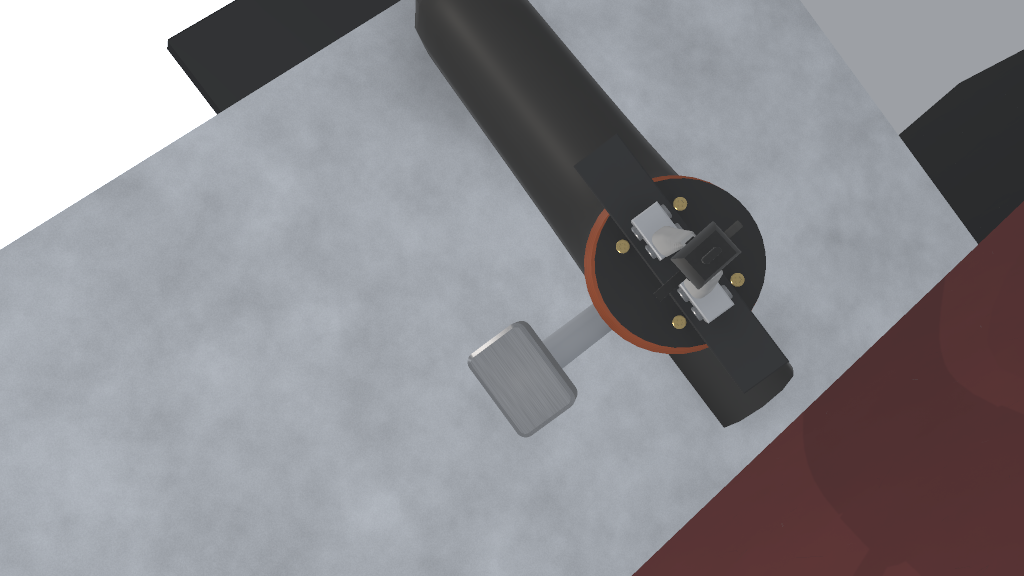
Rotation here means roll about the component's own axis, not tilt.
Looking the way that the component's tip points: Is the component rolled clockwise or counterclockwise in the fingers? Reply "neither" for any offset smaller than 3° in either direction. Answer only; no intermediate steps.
clockwise
